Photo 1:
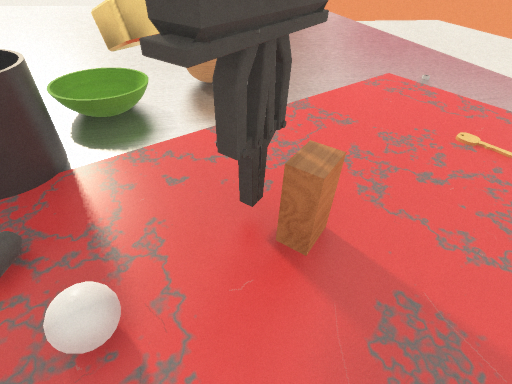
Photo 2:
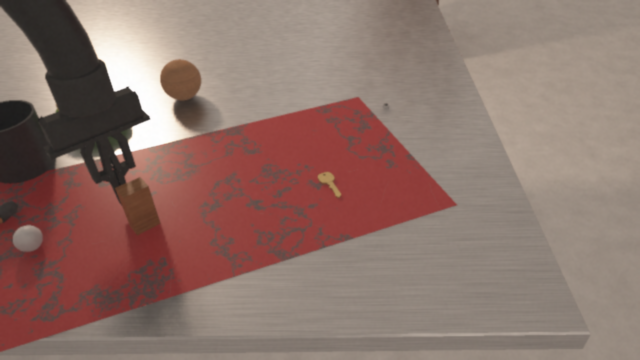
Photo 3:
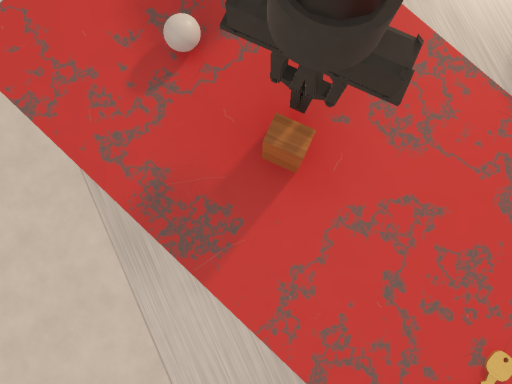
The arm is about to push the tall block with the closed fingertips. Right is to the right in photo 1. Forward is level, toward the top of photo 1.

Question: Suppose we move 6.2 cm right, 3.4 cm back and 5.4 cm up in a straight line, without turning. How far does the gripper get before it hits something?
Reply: About 2.8 cm
